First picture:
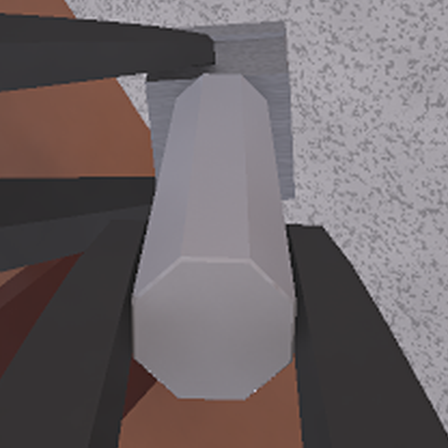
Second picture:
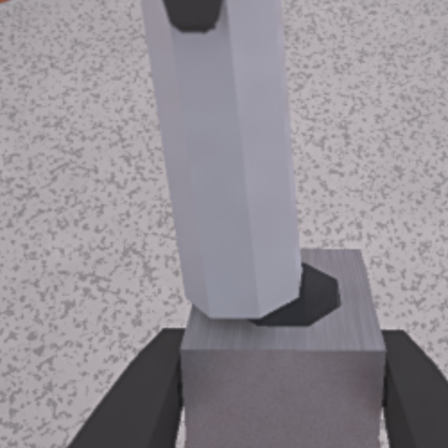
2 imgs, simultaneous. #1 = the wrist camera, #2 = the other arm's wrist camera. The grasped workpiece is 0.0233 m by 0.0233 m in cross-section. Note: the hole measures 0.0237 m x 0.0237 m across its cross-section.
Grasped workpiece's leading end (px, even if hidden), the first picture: (221, 116)
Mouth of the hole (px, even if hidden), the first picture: (222, 142)
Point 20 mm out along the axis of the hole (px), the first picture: (221, 183)
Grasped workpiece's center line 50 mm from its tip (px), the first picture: (217, 215)
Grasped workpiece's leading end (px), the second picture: (245, 286)
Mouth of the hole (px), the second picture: (283, 291)
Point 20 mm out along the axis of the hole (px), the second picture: (284, 205)
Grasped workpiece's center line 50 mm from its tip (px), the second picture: (218, 50)
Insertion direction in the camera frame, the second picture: [-0.01, 0.95, 0.32]
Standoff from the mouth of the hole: 1 mm
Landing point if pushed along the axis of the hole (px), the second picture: (245, 290)
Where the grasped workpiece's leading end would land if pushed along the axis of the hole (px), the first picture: (221, 114)
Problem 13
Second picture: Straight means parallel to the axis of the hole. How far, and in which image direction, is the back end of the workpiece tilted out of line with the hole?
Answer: 5° to the left
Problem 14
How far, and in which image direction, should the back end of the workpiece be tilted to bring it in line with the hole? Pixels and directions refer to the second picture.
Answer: 5° to the right
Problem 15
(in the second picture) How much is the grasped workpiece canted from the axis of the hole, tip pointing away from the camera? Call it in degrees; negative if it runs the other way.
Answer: 0
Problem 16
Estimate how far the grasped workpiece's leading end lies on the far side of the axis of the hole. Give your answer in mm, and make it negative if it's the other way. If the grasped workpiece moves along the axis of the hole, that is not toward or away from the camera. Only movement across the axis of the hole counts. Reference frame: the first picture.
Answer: -8
